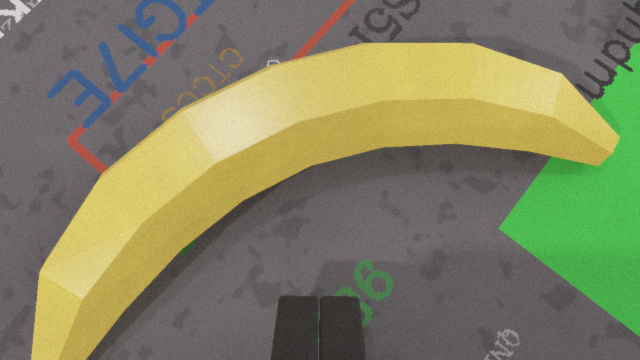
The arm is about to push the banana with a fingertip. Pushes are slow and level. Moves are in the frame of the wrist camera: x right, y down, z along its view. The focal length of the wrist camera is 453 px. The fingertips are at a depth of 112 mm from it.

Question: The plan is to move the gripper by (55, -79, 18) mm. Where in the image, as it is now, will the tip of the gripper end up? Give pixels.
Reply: (509, 17)

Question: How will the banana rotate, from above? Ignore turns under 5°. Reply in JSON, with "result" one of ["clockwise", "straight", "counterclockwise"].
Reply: {"result": "counterclockwise"}
